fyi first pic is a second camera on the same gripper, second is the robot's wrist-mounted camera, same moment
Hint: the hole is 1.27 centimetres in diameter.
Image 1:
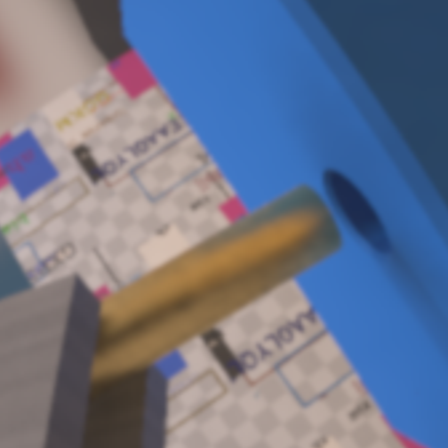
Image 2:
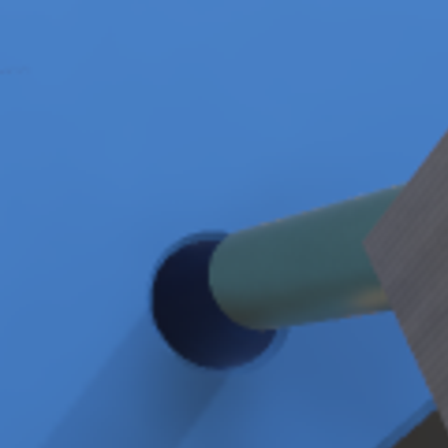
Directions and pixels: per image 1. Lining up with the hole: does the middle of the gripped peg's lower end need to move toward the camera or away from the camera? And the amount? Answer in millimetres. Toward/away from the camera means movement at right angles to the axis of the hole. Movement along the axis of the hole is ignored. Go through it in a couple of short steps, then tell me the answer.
Image 1: tip at x=319, y=217, hole at x=356, y=216
Image 2: tip at x=257, y=279, hole at x=219, y=303
Let g be the gap along the axis, d the offset away from image 1's camera, and s the offset downward in image 1
s ≈ -2.5 mm
In image 1 it looks 3.9 mm out along the axis: 0.95 g + 0.31 d = 3.9
In image 2 it looks -1.3 mm across the axis (down is positive): -0.88 d + 0.47 s = -1.3
Solving: g = 4.1 mm, d = 0.1 mm
Answer: 0.1 mm toward
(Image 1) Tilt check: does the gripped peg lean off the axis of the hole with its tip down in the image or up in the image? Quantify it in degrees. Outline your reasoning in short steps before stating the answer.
Tip at x=319, y=217
20 mm back along its center line: x=182, y=298
If it were straight, that would be at x=188, y=308
The difference has a component of 11.0 px up in the image
At about 8.27 px/mm, that's 11.0 / 8.27 = 1.3 mm
Its tail end leans asin(1.3 / 20) = 4° that way, so its tip points down in the image
Answer: 4 degrees down
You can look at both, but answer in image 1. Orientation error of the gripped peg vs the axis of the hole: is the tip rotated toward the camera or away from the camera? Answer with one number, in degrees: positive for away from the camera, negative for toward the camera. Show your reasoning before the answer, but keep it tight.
If it were straight, the gripped peg would be seen about 74° from end-on
It's seen about 71° from end-on
Its tail end leans 74 - 71 = 3° toward the camera, so its tip points away from the camera
Answer: +3
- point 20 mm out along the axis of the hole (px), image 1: x=227, y=305
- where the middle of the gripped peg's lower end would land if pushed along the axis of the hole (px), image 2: x=235, y=285
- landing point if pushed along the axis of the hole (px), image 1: x=344, y=200
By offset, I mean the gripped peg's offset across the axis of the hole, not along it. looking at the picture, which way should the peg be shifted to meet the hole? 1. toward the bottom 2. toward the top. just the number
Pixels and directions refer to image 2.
1
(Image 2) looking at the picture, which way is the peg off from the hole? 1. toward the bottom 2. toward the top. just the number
2
